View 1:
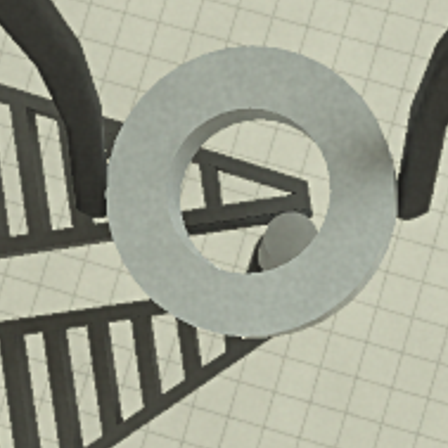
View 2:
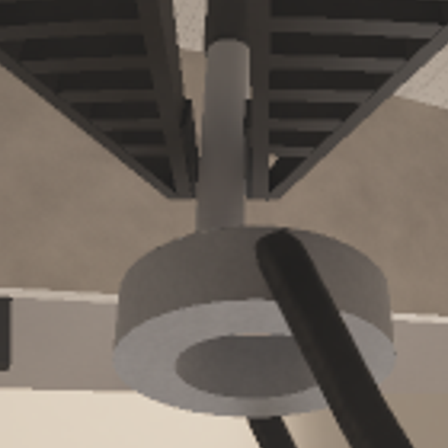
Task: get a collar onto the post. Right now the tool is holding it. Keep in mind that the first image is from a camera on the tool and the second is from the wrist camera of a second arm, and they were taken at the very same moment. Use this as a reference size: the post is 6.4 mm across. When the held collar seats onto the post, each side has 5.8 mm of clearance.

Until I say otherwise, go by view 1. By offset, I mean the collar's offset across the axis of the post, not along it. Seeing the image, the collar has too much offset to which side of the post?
The left
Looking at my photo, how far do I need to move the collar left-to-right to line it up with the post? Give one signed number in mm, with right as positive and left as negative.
+4.1 mm
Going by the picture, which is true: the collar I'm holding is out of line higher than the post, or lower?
higher
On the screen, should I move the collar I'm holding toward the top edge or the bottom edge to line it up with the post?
bottom
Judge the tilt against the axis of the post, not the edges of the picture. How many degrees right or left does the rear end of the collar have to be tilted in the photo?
9° right.
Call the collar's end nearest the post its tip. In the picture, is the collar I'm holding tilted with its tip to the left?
No
